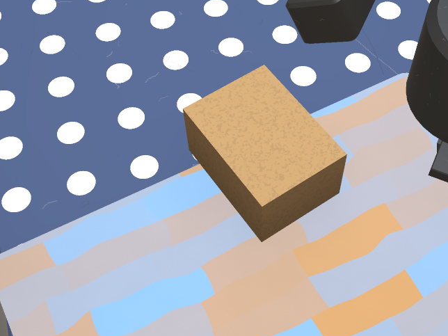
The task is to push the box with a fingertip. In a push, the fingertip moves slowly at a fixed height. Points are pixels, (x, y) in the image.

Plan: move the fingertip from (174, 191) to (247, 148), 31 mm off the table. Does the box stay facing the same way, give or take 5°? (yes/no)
yes

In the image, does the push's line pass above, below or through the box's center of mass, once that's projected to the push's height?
Through it

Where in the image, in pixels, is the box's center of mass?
(262, 151)

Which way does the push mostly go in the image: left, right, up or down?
right
